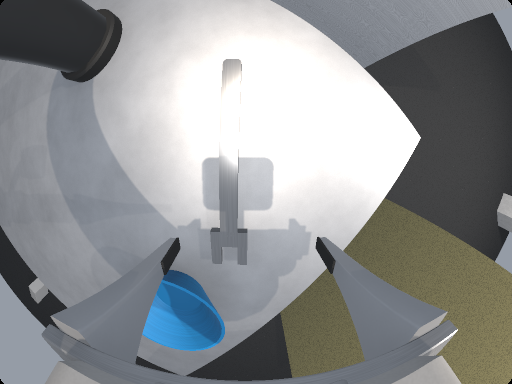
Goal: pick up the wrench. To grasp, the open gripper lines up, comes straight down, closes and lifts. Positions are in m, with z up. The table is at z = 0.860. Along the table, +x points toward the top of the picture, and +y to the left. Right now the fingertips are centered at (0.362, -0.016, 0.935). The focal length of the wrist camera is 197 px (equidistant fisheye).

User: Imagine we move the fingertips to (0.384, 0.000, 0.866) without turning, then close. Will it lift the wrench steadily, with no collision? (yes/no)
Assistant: yes

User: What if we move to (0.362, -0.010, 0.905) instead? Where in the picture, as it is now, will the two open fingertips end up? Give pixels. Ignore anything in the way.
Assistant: (184, 222) and (294, 222)

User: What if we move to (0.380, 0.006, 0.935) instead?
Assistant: (141, 214) and (280, 216)

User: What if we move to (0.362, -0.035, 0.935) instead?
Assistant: (211, 244) and (344, 239)

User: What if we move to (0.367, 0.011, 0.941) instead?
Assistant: (134, 238) and (271, 243)
